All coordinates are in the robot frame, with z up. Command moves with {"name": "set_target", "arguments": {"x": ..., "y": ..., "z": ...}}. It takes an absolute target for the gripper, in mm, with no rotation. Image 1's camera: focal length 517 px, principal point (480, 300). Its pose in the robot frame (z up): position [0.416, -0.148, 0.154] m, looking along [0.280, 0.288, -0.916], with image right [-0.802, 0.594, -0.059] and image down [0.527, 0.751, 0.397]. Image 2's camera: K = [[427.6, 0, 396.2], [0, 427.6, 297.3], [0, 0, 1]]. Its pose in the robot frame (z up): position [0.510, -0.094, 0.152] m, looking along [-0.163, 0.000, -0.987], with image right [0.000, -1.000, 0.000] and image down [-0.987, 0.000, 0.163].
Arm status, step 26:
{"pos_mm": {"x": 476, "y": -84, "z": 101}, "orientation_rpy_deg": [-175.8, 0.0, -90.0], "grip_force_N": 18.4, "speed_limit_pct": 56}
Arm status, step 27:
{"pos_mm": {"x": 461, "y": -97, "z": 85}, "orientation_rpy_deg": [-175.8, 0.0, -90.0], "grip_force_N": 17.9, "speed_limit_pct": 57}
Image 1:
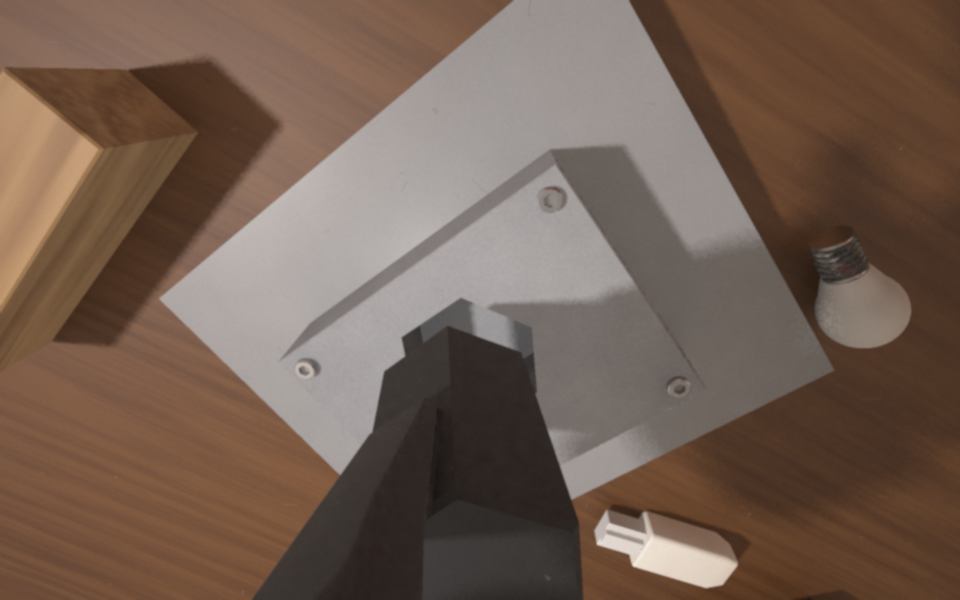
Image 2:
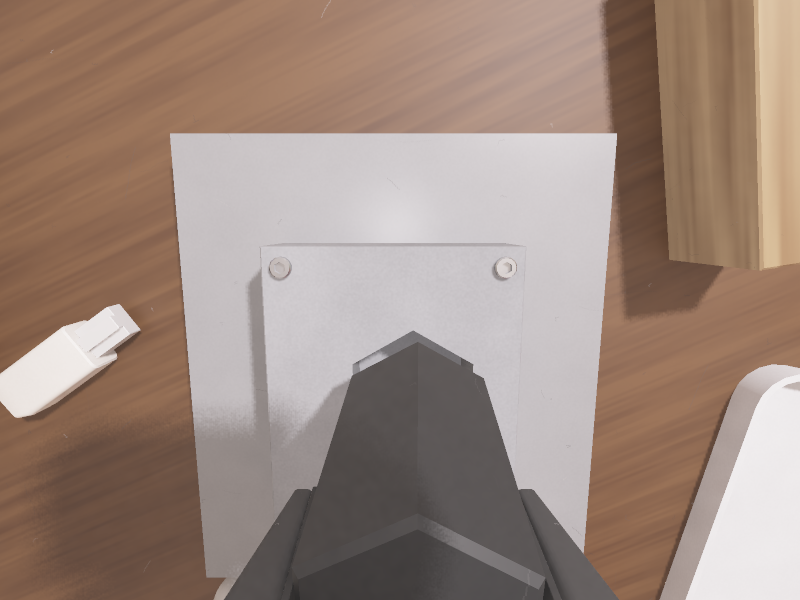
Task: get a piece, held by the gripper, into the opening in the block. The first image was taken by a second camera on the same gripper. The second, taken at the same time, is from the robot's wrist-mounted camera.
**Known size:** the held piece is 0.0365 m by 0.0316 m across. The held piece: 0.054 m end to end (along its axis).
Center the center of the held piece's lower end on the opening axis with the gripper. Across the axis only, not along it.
{"name": "set_target", "arguments": {"x": 459, "y": -96, "z": 85}}
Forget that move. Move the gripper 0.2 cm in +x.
{"name": "set_target", "arguments": {"x": 463, "y": -97, "z": 85}}
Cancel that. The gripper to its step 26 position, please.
{"name": "set_target", "arguments": {"x": 476, "y": -84, "z": 101}}
